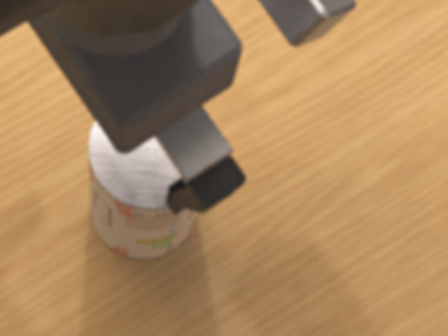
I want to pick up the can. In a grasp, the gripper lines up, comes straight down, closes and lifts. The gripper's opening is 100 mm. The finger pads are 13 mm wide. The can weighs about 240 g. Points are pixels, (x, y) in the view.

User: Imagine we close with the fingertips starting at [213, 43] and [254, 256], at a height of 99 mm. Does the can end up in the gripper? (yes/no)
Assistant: no
